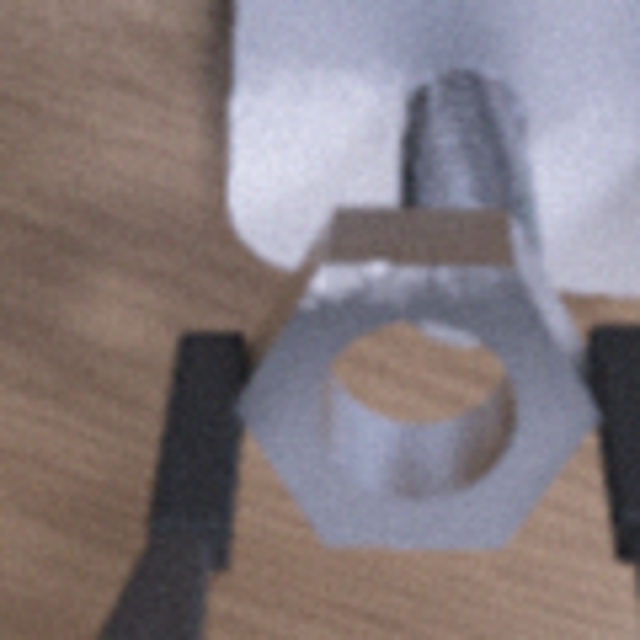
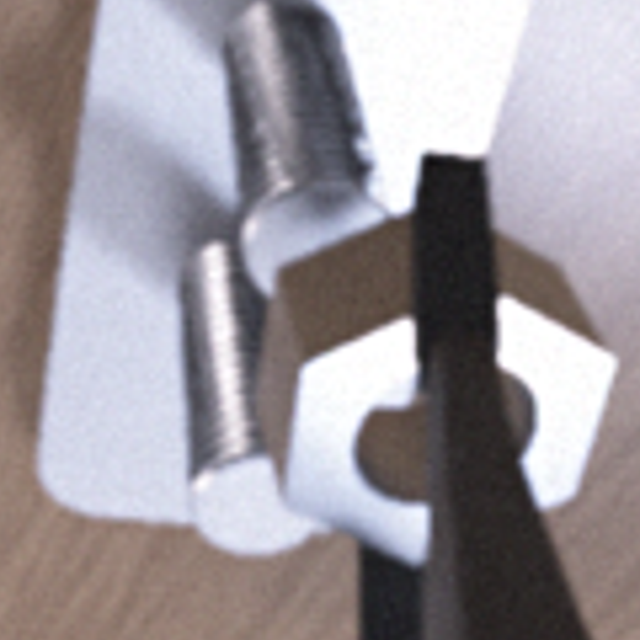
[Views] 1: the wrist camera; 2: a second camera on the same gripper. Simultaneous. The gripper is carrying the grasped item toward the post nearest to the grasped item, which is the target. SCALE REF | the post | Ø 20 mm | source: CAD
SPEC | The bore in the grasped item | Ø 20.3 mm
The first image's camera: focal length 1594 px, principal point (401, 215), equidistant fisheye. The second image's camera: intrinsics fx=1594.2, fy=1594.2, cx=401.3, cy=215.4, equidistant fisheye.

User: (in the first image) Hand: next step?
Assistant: Tilt the grasped item's back end 6° away from the camera, pivoting on its leading end. Shift the grasped item 6.1 mm right and 6.3 mm away from the camera. Then slide it straight on.
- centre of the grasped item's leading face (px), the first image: (418, 343)
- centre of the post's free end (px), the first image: (470, 284)
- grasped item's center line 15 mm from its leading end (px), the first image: (417, 404)
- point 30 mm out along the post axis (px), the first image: (475, 414)
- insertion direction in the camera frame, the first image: [0.02, -0.44, 0.90]
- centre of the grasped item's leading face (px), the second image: (406, 334)
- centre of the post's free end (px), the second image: (320, 249)
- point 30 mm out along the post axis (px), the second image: (349, 405)
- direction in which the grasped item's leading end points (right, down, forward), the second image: [-0.24, -0.55, 0.80]
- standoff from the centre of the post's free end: 25.1 mm
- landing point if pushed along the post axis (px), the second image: (376, 209)
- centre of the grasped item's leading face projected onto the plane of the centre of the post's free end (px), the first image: (420, 240)

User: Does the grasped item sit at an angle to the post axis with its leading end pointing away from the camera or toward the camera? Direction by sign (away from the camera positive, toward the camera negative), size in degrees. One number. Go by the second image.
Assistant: -2
